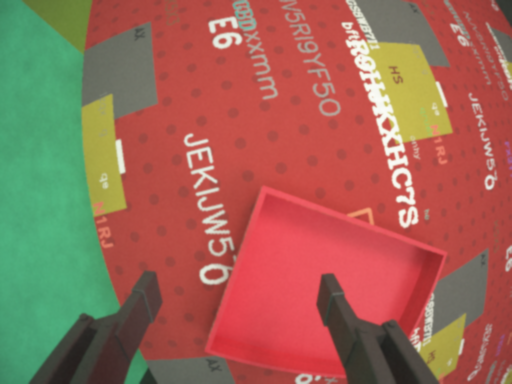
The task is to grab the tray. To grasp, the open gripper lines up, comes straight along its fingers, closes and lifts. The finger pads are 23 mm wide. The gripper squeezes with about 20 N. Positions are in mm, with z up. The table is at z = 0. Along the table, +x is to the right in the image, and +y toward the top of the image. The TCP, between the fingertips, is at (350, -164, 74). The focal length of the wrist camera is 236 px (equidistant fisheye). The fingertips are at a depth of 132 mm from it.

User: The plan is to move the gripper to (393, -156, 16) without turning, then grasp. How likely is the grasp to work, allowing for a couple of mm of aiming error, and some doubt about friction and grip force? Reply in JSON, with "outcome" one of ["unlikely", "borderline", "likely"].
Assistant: {"outcome": "borderline"}

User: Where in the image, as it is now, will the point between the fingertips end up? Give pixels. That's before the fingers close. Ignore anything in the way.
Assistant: (292, 255)
